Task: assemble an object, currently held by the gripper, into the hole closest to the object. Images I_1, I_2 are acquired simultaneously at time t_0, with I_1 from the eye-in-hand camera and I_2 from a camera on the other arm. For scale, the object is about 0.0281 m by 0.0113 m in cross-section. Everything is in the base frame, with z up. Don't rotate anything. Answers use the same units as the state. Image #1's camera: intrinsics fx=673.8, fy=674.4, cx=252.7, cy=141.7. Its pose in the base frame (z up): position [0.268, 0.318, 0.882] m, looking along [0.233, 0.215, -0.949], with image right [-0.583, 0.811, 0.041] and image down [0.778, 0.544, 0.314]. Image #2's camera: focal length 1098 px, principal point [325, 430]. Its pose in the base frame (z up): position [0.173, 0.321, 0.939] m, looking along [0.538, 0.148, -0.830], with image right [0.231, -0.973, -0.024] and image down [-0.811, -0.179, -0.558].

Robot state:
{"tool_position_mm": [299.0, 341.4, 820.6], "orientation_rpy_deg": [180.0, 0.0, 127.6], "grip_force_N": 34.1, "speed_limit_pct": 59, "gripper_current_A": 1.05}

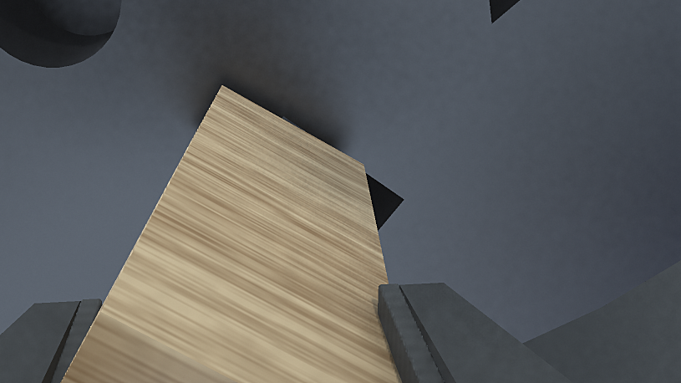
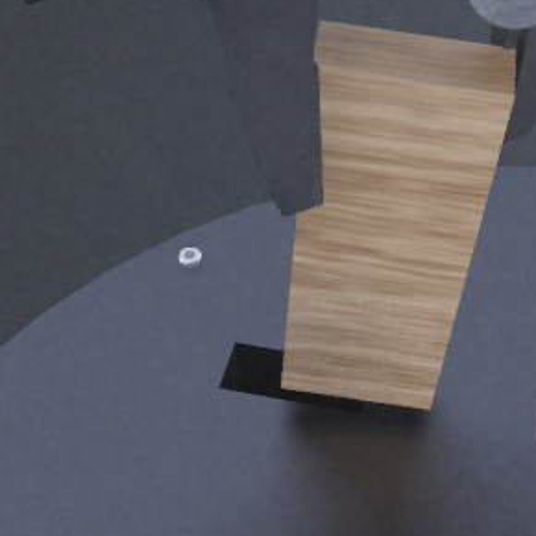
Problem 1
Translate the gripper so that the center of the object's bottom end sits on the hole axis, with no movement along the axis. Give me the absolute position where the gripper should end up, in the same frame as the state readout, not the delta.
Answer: [300.0, 353.9, 820.6]
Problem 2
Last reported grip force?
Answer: 34.1 N
